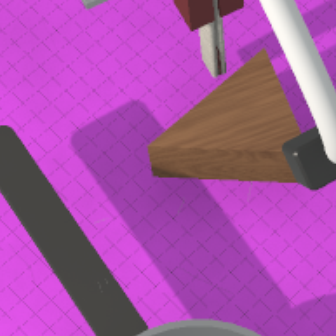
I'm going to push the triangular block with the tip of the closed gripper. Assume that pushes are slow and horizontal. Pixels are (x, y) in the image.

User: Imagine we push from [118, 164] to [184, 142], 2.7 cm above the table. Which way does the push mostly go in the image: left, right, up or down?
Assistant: right

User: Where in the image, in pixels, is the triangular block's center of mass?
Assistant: [241, 130]

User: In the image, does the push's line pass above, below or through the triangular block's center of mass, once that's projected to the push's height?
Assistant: Through it

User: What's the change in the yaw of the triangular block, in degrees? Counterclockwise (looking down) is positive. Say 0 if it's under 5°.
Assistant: 0
